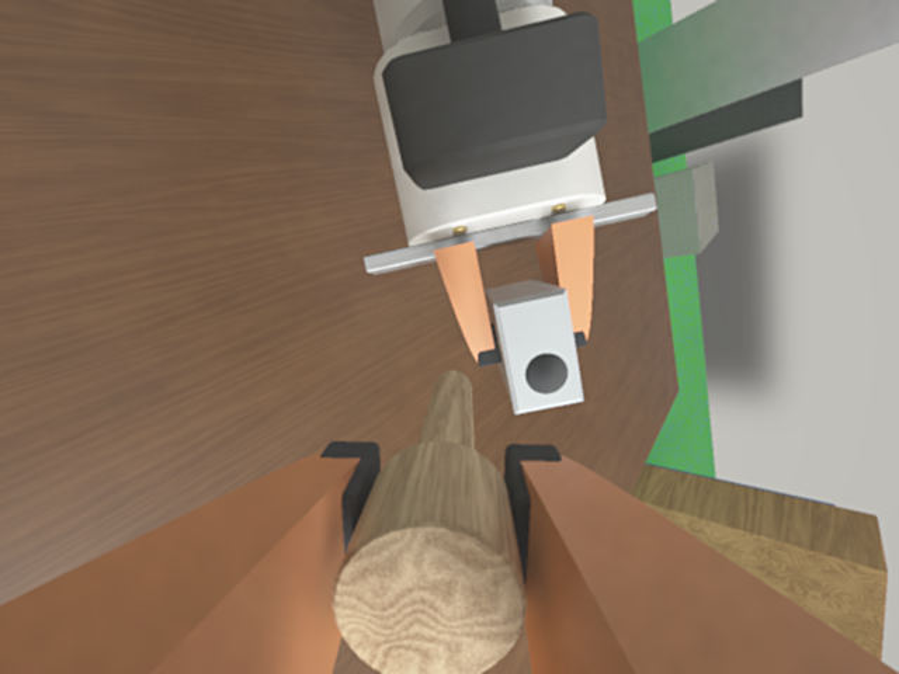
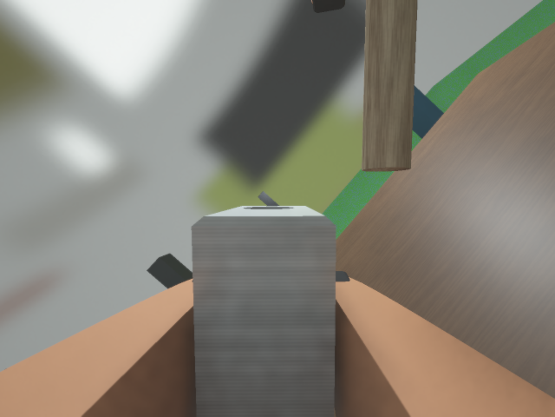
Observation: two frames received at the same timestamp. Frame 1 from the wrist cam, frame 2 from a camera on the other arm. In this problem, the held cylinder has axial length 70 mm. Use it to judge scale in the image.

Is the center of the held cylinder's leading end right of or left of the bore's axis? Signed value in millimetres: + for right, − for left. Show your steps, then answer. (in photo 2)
Leading end at [385, 169], bore at [269, 207]
Gap along the axis ≈ 9.7 mm
Pushed straight in, it lands at [384, 208]
Its miss has a component of 115.2 px right
Scale that way ≈ 3.85 px/mm
Offset = 115.2 / 3.85 = 29.9 mm
=> 29.9
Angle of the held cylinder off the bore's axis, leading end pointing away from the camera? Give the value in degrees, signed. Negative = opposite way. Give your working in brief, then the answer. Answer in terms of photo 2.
If it were straight, the held cylinder would be seen about 96° from end-on
It's seen about 95° from end-on
Its rear end leans 96 - 95 = 1° closer to the camera, so its leading end points farther from the camera
=> 1
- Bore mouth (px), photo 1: [546, 373]
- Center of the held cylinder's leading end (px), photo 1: [452, 388]
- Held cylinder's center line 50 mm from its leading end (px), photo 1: [441, 492]
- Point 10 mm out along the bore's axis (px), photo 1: [554, 384]
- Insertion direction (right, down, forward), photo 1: [0.01, -0.20, 0.98]
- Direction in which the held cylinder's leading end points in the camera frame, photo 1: [0.02, -0.19, 0.98]
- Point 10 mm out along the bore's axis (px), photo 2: [268, 170]
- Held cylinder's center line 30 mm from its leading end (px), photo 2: [389, 44]
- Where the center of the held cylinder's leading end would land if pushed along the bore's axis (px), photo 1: [453, 378]
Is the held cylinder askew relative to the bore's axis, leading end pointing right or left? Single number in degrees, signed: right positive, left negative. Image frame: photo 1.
0
